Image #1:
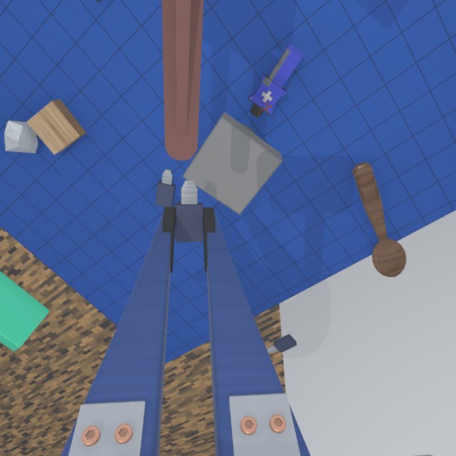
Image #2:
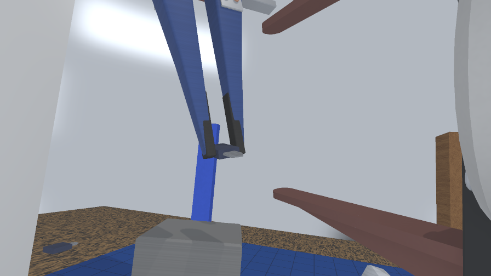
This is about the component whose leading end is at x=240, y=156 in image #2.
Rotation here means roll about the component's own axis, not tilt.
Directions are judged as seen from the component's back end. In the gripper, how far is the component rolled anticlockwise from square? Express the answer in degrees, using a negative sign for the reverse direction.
-5
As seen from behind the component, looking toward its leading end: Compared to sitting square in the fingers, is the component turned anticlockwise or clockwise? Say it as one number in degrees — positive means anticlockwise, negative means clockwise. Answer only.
-5
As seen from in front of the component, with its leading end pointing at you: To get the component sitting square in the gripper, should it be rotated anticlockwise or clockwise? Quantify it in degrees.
clockwise, 5°
